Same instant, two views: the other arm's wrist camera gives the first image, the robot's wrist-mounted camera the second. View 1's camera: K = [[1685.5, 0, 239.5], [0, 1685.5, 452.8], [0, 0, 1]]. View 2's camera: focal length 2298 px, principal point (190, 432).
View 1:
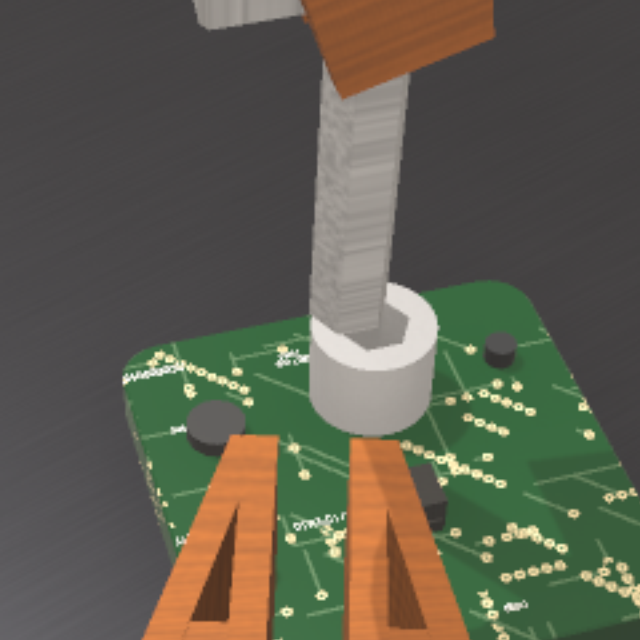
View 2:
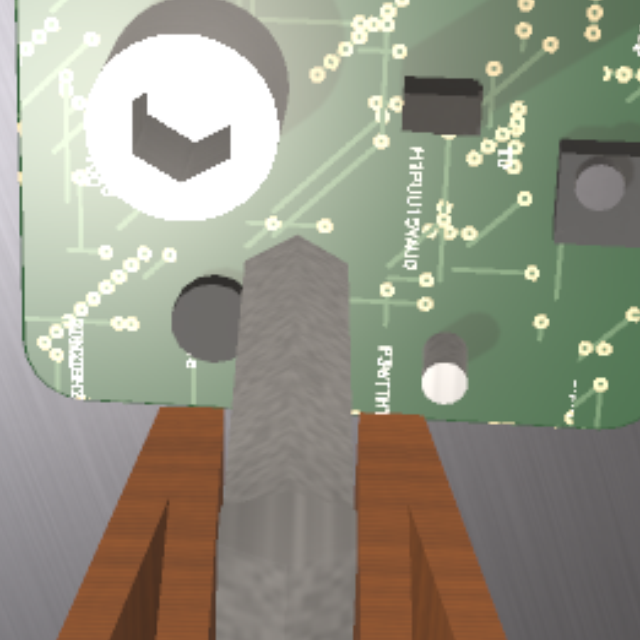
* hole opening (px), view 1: (374, 324)
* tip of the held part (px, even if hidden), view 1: (347, 309)
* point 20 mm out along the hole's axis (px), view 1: (383, 194)
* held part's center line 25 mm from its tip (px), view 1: (361, 132)
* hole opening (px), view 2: (181, 129)
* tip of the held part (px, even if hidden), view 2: (295, 287)
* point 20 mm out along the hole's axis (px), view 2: (148, 218)
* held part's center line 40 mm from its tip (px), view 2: (287, 549)
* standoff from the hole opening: 14 mm
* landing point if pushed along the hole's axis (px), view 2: (307, 221)
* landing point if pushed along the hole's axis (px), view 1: (342, 396)

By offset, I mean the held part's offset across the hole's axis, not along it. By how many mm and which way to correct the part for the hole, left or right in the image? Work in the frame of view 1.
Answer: 3 mm right

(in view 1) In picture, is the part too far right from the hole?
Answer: No

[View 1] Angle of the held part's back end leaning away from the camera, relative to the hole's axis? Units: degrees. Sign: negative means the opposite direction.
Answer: -3

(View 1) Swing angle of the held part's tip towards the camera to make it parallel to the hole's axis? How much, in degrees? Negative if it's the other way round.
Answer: 3

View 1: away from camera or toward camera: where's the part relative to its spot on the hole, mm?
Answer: toward camera, 12 mm

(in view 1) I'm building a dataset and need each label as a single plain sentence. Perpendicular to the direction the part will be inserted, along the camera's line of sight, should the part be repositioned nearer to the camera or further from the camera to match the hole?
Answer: It should be repositioned further from the camera.

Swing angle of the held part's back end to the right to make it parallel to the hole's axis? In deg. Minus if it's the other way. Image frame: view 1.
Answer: -1
